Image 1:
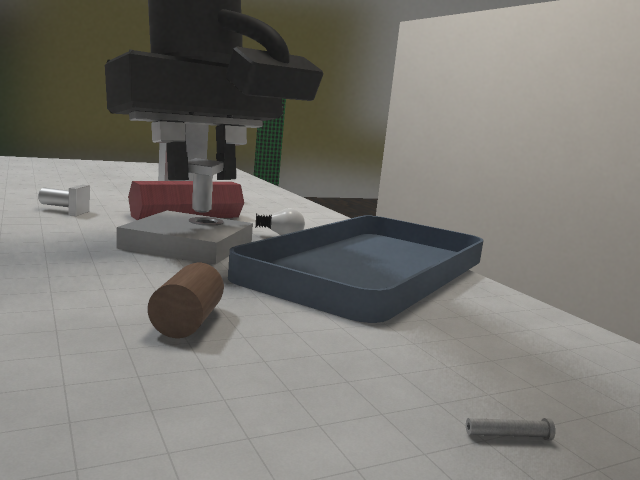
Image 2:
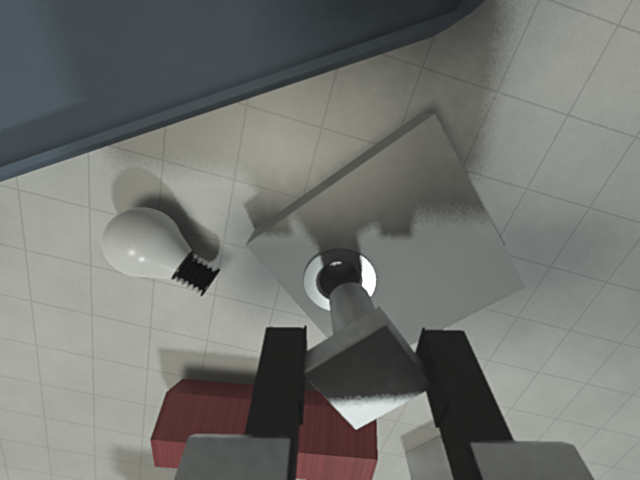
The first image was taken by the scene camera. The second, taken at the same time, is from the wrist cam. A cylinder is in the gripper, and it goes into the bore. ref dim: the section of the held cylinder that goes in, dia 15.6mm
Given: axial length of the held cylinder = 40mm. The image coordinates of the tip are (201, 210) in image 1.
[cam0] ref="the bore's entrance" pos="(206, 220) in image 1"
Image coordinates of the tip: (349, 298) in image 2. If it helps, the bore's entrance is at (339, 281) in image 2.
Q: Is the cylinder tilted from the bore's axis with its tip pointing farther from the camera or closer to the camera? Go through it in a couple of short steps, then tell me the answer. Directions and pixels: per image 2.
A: If it were straight, the cylinder would be seen about 34° from end-on
It's seen about 32° from end-on
Its rear end leans 34 - 32 = 2° closer to the camera, so its tip points farther from the camera
So: Farther

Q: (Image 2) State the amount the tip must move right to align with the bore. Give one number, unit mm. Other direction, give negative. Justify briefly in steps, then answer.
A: Tip at (349, 298), bore at (339, 281)
Gap along the axis ≈ 8.1 mm
Pushed straight in, it lands at (347, 286)
Its miss has a component of 7.7 px right
Scale that way ≈ 2.49 px/mm
Offset = 7.7 / 2.49 = 3.1 mm
So: -3.1

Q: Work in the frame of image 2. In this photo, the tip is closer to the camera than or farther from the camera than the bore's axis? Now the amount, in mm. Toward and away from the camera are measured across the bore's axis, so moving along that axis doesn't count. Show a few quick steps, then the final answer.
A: Image 2: tip at (349, 298), bore at (339, 281)
Image 1: tip at (201, 210), bore at (206, 220)
Let g be the gap along the axis, d the offset away from image 2's camera, and s the offset to the right in image 2
s ≈ 3.1 mm
In image 2 it looks 6.4 mm out along the axis: 0.52 g + 0.86 d - 0.02 s = 6.4
In image 1 it looks 8.0 mm out along the axis: 0.98 g + 0.16 d - 0.13 s = 8.0
Solving: g = 8.2 mm, d = 2.6 mm
So: 2.6 mm farther

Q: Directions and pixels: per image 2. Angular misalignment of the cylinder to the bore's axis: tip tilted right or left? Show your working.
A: Tip at (349, 298)
30 mm back along its center line: (362, 352)
If it were straight, that would be at (356, 357)
The difference has a component of 6.8 px right
At about 3.49 px/mm, that's 6.8 / 3.49 = 1.9 mm
Its rear end leans asin(1.9 / 30) = 4° that way, so its tip points left
So: Left

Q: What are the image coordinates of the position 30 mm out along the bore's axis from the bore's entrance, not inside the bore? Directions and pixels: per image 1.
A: (208, 184)

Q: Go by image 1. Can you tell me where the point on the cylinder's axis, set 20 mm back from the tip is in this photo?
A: (202, 186)

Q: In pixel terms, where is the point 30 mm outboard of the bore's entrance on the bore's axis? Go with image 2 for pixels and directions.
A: (343, 332)

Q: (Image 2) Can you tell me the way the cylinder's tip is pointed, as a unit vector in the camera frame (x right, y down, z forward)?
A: [-0.04, -0.34, 0.94]

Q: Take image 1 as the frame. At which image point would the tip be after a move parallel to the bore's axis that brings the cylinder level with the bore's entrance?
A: (201, 220)

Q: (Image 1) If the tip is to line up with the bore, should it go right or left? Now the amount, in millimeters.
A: 4.0 mm right

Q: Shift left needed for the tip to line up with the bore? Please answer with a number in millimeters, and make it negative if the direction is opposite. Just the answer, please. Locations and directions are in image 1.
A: -4.0
